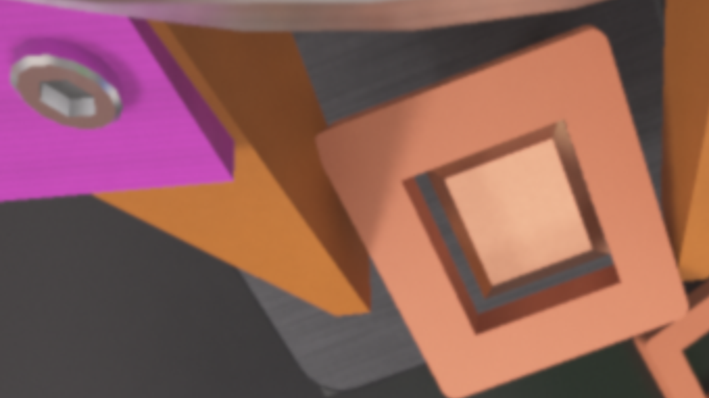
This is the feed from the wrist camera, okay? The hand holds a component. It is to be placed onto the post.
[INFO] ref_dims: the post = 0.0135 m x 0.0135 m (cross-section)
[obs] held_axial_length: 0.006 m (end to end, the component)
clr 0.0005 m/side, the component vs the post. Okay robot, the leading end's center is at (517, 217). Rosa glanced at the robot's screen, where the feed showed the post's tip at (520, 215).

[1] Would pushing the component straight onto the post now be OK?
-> Yes. It's lined up and straight, so slide it straight on.
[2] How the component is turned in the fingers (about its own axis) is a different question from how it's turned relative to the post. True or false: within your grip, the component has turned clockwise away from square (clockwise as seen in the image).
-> False
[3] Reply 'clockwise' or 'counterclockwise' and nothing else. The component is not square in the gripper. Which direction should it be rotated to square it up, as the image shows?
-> clockwise
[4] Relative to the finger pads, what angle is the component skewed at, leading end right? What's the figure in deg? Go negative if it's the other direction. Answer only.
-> 0
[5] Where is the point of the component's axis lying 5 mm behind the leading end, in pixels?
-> (517, 231)
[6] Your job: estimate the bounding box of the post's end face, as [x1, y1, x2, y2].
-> [444, 138, 592, 285]
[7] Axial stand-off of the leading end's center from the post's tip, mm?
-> Unclear from nearly end-on: about 0 to 3 mm. A look from the side would help.
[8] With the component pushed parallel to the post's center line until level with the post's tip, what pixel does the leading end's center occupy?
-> (517, 217)
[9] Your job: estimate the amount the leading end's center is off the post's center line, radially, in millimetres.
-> 0
